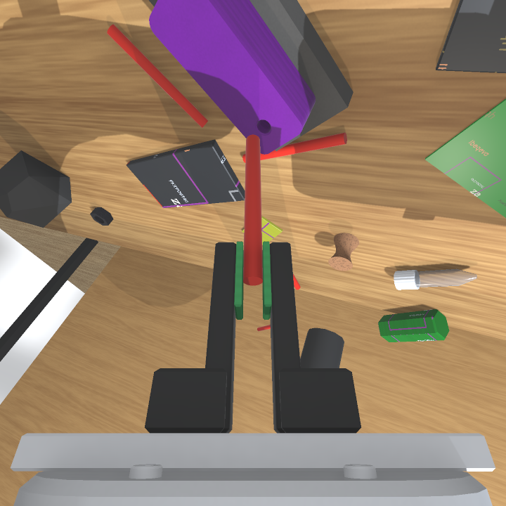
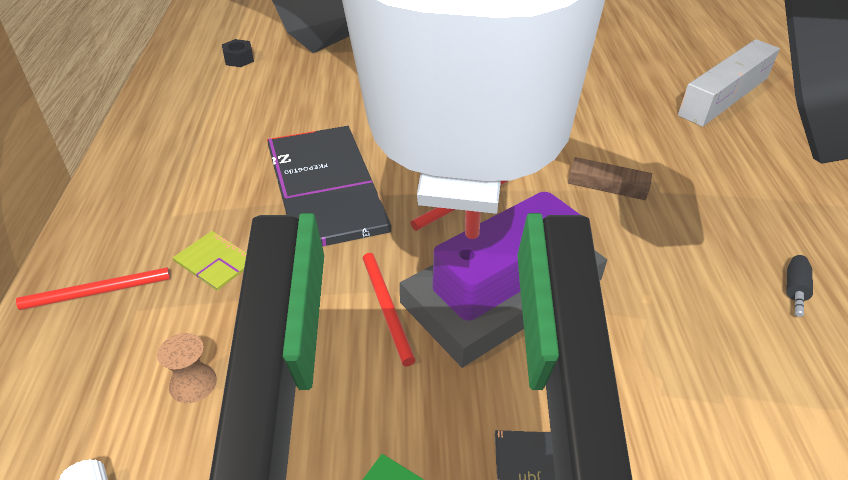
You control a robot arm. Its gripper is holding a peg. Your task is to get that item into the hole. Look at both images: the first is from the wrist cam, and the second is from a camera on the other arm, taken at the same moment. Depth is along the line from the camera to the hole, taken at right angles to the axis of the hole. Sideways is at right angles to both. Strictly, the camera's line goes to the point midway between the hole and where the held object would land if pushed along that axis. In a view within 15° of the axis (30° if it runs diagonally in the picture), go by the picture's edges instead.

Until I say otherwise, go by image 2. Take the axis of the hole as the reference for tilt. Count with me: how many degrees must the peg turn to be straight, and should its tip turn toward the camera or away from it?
21 degrees, toward the camera.
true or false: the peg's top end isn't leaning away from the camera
true
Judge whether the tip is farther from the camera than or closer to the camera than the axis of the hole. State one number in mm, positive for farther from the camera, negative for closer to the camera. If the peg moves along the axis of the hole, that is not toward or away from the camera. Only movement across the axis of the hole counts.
0.2
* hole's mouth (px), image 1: (263, 127)
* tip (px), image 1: (253, 140)
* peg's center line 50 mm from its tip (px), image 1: (253, 241)
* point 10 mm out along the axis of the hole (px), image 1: (255, 141)
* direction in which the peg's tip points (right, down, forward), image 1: [0.00, -0.84, 0.54]
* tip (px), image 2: (472, 232)
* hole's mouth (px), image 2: (467, 253)
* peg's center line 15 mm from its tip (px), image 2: (472, 215)
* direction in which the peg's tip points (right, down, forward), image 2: [0.05, 0.43, 0.90]
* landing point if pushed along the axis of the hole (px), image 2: (470, 253)
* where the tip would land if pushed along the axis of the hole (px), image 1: (262, 124)
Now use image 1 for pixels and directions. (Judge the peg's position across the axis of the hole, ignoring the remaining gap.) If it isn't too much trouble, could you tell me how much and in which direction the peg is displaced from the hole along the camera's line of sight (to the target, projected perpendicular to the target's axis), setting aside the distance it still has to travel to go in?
1.0 mm toward the camera
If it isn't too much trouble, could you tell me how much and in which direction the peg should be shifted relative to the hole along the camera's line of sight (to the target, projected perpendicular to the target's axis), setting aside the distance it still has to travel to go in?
1.0 mm away from the camera
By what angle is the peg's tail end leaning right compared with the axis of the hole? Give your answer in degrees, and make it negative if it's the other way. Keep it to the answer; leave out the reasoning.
19
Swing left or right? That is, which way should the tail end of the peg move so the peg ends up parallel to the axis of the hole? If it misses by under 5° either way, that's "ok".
left
